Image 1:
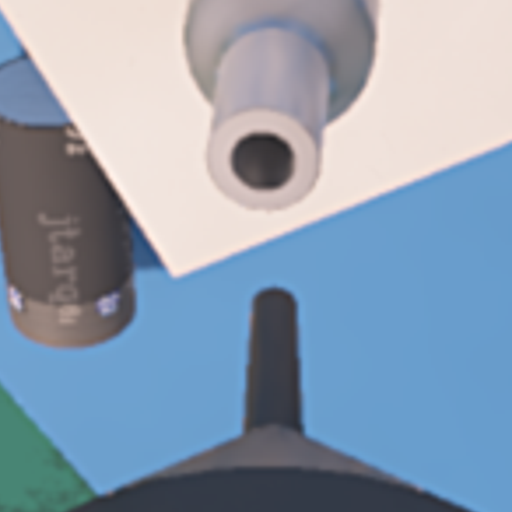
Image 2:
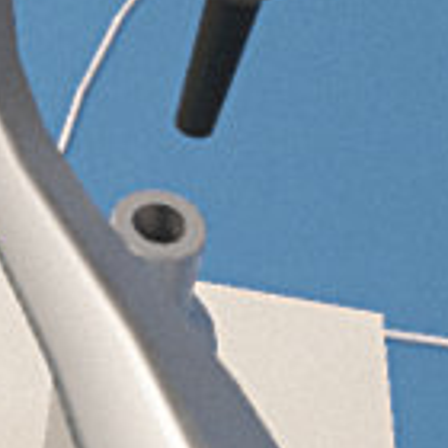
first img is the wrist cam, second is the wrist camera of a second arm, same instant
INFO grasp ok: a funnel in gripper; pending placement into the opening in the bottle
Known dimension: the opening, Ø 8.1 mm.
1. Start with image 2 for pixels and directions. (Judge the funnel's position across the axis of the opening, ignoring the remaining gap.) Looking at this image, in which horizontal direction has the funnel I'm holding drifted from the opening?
To the right.

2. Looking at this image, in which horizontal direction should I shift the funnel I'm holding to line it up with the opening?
To the left.

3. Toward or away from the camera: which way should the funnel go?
Away from the camera

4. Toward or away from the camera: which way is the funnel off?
Toward the camera

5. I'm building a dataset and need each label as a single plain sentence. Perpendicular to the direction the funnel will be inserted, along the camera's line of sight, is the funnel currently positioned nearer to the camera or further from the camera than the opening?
It is positioned nearer to the camera.

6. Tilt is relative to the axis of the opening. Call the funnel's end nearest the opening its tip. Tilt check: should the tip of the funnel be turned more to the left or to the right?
right

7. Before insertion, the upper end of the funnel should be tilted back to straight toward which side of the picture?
Left

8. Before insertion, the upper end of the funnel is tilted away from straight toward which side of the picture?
Right
